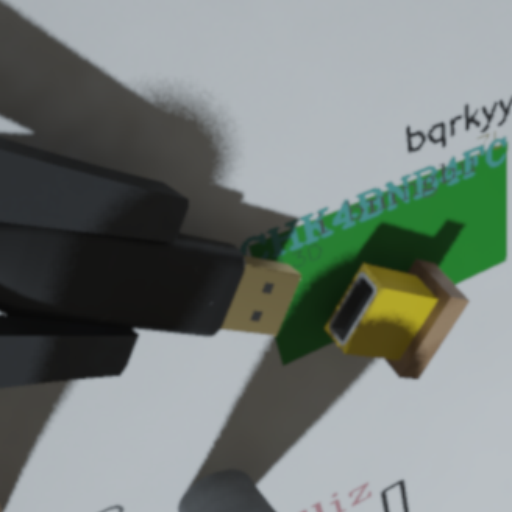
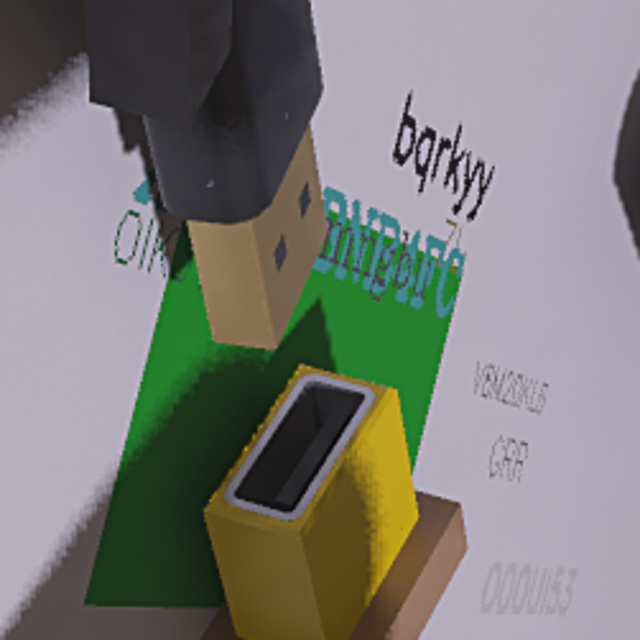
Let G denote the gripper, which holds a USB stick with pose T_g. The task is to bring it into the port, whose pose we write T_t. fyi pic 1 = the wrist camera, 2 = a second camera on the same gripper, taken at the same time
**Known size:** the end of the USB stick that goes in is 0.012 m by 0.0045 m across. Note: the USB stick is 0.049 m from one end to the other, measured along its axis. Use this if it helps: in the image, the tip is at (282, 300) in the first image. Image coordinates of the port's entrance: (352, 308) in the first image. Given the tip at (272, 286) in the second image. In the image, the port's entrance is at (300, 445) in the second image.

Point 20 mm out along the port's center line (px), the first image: (262, 293)
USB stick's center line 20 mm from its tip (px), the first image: (177, 283)
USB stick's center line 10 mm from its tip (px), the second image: (250, 172)
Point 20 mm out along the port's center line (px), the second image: (255, 238)
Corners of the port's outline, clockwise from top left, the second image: (308, 379), (368, 394), (291, 515), (230, 497)
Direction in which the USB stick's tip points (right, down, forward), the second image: [0.18, 0.75, 0.63]
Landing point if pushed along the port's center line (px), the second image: (308, 450)
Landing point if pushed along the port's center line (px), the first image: (353, 312)
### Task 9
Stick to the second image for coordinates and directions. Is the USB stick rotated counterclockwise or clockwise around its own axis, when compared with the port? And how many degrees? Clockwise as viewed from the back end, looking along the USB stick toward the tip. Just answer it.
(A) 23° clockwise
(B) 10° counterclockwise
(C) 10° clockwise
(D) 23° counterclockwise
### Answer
B
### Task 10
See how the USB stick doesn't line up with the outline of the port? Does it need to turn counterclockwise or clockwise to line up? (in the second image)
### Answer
clockwise
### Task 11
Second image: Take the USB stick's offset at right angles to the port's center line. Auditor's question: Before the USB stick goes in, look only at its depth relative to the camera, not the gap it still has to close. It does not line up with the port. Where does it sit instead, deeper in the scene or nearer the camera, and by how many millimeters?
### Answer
Nearer the camera, 0.7 mm
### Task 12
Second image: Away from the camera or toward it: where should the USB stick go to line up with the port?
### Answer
Away from it
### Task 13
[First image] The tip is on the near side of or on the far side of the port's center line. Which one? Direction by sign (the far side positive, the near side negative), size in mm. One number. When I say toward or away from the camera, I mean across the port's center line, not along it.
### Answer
-0.5
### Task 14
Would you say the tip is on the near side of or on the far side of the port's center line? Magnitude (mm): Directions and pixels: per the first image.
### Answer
0.5 mm to the near side
